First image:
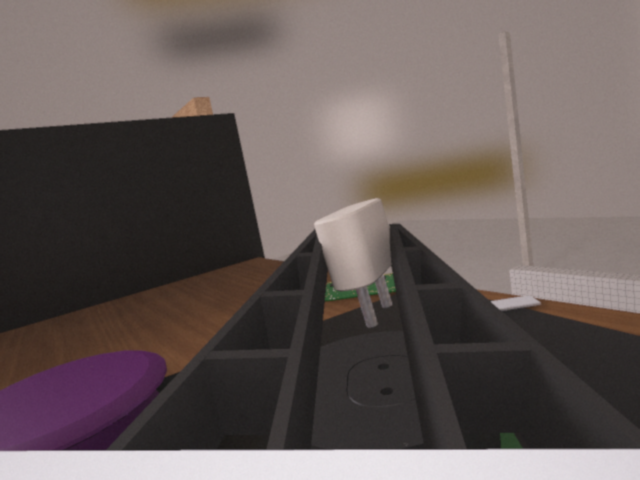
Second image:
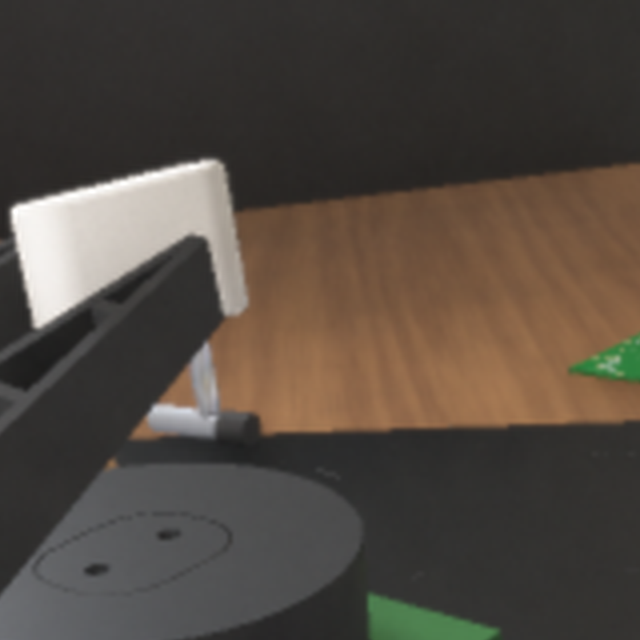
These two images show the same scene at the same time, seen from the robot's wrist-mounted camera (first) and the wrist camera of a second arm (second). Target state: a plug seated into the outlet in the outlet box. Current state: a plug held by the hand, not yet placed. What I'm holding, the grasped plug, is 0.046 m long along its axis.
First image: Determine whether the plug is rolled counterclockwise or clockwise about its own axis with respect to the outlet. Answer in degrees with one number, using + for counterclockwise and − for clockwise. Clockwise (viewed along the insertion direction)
-23
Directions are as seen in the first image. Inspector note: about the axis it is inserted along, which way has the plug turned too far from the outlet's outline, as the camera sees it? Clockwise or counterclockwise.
clockwise
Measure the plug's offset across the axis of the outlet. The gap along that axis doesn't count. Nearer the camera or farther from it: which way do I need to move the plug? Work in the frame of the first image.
Nearer the camera.
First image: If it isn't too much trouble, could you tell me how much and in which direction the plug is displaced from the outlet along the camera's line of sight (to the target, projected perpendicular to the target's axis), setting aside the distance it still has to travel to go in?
9.4 mm away from the camera
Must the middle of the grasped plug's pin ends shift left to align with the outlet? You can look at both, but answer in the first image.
Yes
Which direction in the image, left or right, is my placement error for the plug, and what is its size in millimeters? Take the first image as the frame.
Right, 2.4 mm
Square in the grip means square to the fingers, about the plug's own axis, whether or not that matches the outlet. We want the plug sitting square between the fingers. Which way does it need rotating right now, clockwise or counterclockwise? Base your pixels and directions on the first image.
It needs rotating counterclockwise, by 23°.
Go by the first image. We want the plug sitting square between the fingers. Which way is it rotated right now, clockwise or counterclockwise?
Right now it's rotated clockwise, by 23°.
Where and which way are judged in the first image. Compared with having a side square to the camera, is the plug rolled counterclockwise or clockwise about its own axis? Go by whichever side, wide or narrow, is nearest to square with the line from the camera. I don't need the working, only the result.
Clockwise
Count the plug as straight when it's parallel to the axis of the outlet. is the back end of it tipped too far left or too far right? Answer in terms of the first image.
left
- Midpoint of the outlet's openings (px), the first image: (384, 378)
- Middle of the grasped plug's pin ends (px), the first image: (380, 315)
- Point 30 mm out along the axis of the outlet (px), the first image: (372, 306)
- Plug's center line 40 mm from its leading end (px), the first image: (352, 222)
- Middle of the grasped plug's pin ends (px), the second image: (163, 427)
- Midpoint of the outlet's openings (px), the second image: (133, 551)
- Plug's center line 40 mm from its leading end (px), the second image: (122, 215)
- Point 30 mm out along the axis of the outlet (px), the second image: (113, 401)
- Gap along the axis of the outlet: 22.3 mm
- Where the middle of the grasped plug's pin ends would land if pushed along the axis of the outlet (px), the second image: (176, 537)
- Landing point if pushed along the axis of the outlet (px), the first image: (388, 366)
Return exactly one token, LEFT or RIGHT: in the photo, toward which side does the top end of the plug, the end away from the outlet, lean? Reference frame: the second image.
LEFT
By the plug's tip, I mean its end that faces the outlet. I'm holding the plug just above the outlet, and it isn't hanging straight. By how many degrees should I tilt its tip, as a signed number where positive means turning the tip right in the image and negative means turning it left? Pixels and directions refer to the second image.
-4°
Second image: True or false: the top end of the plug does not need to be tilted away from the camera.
True
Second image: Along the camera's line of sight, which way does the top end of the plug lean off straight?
Away from the camera
